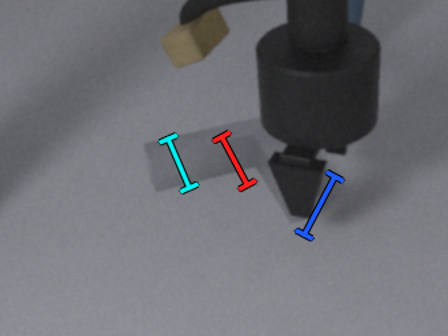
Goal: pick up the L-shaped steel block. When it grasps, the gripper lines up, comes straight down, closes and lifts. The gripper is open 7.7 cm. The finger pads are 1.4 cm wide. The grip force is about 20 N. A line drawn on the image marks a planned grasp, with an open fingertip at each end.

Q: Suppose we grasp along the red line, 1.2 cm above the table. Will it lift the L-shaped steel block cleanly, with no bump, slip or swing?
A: Yes.
